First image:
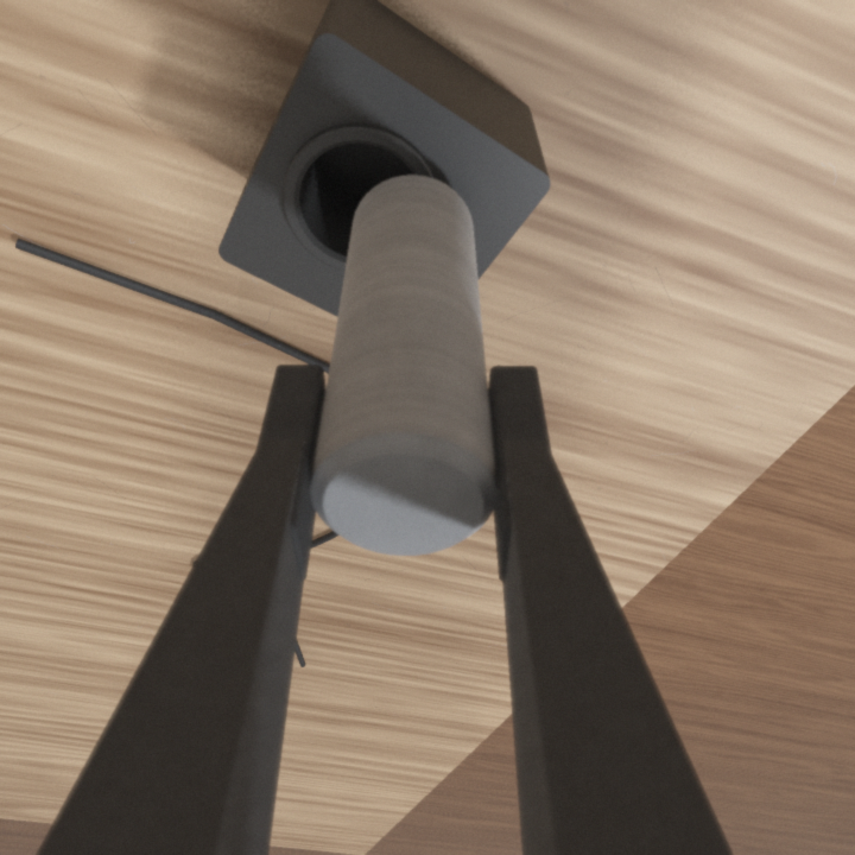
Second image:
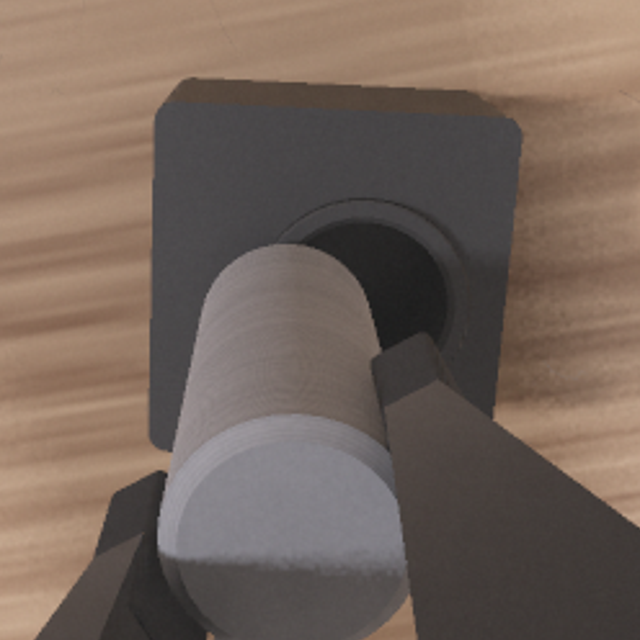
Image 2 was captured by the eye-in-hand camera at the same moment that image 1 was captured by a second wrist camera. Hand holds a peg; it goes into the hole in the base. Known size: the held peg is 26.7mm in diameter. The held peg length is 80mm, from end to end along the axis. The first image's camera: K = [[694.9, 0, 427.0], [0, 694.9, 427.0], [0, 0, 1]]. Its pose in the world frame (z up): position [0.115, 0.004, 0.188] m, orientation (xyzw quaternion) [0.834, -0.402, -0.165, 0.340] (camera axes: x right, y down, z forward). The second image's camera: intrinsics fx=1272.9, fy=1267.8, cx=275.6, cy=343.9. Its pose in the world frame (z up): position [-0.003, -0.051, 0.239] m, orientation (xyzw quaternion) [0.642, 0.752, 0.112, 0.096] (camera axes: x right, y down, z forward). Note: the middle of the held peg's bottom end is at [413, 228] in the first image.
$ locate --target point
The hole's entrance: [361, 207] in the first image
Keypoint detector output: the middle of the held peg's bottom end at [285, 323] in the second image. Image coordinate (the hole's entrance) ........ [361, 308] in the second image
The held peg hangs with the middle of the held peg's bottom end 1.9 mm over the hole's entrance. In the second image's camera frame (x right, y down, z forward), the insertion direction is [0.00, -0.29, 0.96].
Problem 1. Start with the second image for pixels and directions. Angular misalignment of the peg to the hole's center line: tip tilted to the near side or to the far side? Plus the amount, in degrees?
0 degrees

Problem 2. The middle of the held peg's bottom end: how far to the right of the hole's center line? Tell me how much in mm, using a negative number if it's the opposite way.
-12.3
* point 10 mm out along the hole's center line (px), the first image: [357, 229]
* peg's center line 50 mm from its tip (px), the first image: [408, 372]
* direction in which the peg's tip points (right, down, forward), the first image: [0.00, -0.70, 0.71]
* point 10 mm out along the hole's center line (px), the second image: [366, 325]
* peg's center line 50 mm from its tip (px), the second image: [289, 437]
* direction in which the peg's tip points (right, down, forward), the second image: [0.00, -0.29, 0.96]
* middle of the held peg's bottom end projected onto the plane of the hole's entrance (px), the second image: [285, 320]
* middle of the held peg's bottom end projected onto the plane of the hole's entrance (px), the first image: [413, 224]
